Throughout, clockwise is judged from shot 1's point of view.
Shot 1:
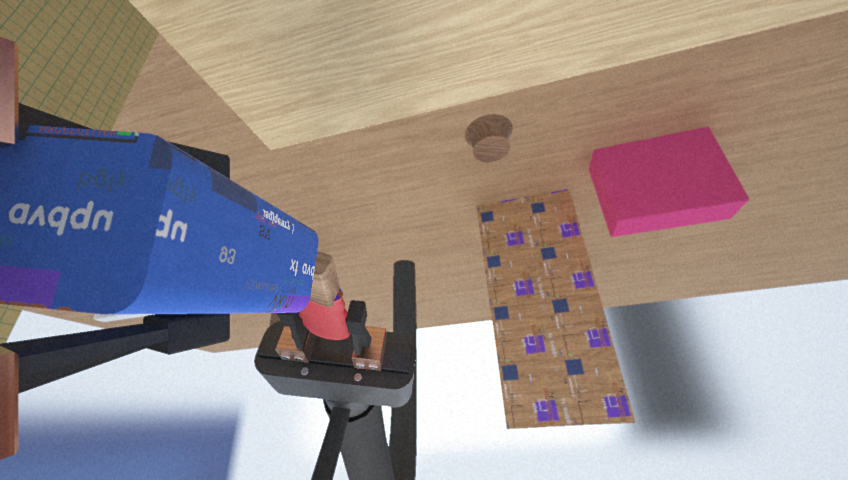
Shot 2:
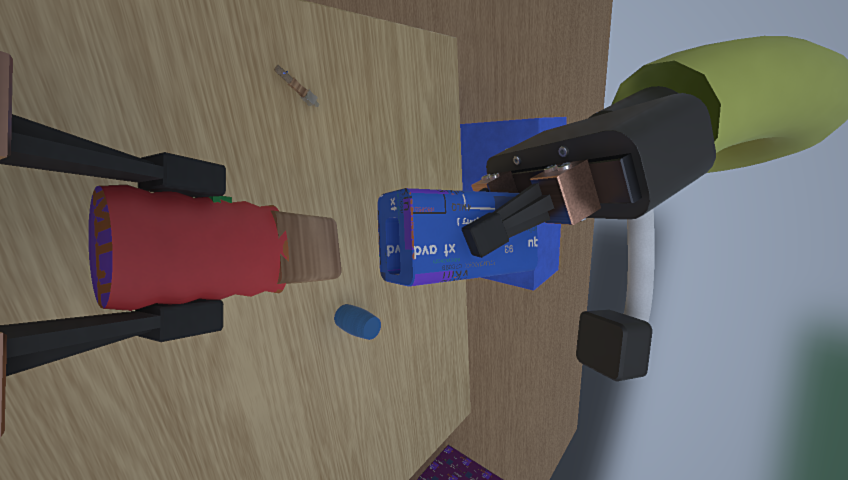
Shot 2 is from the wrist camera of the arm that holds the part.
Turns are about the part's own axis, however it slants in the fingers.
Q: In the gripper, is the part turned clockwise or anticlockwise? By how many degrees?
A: Clockwise, 9°

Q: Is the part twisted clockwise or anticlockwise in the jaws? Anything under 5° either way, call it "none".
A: Clockwise

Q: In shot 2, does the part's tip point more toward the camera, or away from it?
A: Away
